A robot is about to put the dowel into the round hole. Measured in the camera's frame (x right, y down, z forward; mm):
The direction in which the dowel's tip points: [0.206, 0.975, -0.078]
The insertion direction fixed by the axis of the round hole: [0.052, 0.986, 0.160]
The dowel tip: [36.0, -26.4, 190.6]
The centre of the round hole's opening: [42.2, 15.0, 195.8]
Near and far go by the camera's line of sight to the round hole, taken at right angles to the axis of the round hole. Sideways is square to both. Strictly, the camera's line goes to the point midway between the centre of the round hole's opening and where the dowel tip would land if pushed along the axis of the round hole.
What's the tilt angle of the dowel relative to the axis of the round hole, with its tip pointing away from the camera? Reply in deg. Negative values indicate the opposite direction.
-12

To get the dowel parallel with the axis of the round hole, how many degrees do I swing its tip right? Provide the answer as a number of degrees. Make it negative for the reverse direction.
-11

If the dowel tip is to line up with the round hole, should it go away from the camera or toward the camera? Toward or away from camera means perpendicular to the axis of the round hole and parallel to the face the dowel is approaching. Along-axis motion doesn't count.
Toward

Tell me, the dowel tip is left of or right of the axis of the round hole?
Left
